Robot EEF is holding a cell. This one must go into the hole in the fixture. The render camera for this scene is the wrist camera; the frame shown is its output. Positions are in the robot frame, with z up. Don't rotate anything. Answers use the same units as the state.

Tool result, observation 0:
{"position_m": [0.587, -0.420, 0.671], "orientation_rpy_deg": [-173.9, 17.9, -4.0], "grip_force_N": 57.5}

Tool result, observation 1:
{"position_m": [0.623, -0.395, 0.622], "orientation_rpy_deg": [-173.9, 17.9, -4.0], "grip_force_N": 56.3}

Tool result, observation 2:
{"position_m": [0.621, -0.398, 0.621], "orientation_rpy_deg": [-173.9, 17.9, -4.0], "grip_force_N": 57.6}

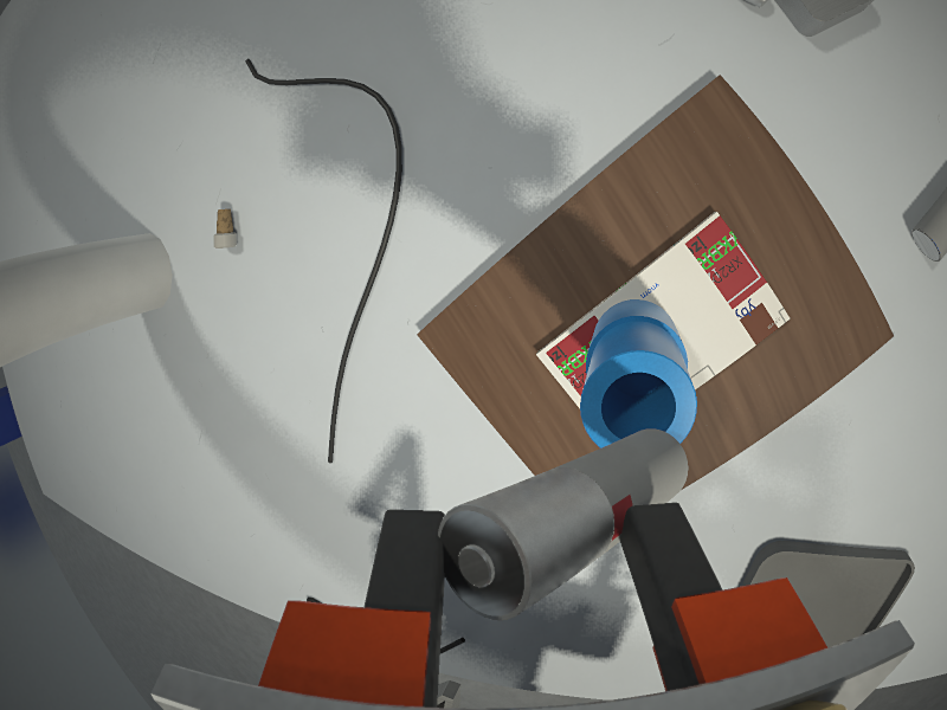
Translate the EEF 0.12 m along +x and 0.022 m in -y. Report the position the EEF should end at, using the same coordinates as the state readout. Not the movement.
[0.741, -0.420, 0.621]
